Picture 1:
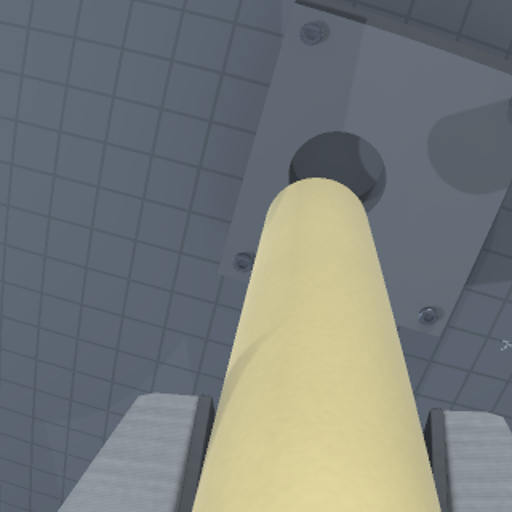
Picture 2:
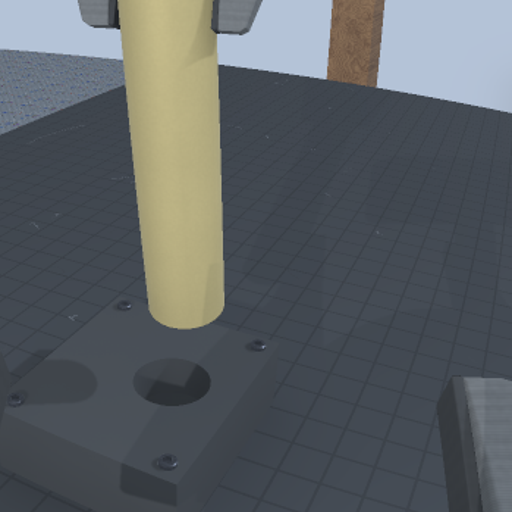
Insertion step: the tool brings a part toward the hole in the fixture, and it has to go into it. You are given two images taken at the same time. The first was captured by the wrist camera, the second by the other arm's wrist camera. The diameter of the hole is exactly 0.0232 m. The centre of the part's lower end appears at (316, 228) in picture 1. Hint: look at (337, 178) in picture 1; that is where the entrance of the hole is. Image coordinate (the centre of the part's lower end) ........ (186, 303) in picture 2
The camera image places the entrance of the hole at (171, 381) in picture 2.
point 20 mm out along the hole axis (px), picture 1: (336, 212)
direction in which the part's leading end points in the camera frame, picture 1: [0.04, -0.35, 0.94]
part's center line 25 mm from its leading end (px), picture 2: (181, 227)
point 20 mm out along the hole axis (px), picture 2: (172, 324)
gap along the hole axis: 27.3 mm
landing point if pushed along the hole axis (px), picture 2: (184, 381)
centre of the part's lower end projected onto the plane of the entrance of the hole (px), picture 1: (321, 179)
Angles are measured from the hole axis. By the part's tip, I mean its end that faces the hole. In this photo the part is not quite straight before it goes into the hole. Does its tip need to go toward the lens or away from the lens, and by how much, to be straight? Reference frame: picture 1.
Toward the lens, 10°
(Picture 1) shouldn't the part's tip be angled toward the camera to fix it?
yes
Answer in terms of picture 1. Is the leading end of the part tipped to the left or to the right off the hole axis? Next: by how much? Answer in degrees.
2 degrees left
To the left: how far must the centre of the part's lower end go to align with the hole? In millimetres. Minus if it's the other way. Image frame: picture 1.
-3.8
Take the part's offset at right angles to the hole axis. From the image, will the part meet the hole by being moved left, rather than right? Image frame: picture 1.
No
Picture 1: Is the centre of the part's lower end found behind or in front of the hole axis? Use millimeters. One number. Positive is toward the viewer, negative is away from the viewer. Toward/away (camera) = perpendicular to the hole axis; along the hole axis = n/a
-0.6
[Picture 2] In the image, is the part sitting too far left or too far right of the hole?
Right
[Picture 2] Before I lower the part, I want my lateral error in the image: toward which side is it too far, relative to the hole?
The right.
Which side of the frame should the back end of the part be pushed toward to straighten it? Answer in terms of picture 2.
Right
